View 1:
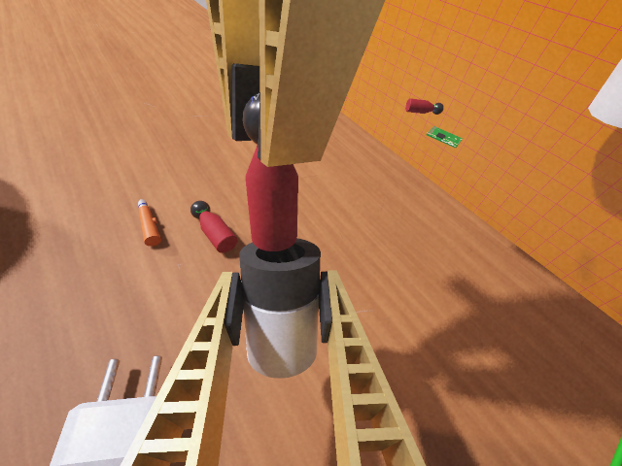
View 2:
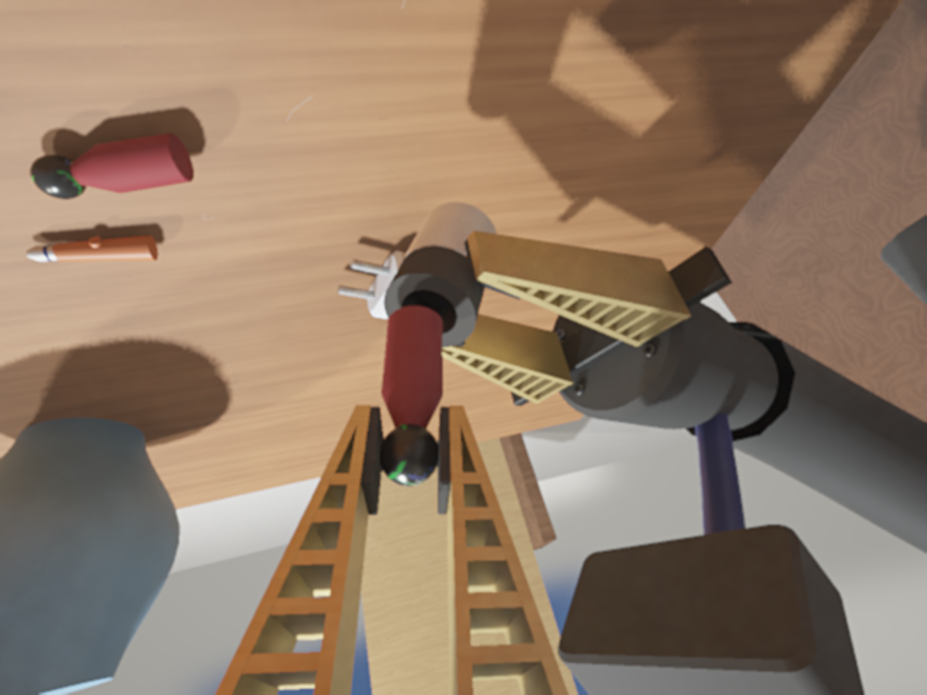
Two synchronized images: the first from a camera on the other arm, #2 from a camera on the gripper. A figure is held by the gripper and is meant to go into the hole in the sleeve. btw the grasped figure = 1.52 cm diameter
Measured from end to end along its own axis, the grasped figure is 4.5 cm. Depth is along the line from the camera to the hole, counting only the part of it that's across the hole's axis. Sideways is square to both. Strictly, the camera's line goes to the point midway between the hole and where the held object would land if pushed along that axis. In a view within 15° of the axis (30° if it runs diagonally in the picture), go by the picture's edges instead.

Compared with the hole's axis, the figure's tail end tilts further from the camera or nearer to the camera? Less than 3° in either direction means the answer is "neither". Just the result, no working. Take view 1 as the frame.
nearer

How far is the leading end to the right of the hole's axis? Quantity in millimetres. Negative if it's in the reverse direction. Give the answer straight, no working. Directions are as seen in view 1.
-1.9
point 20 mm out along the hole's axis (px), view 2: [408, 363]
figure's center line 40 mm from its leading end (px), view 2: [409, 462]
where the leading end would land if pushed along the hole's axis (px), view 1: [274, 249]
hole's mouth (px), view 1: [280, 251]
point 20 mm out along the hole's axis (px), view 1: [279, 193]
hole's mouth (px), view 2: [429, 313]
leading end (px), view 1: [274, 237]

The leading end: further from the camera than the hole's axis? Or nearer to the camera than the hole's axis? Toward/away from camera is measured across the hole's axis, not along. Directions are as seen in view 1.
further

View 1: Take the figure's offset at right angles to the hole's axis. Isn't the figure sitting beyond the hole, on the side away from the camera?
Yes
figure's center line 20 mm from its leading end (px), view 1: [272, 184]
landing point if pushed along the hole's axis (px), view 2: [419, 313]
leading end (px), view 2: [415, 323]
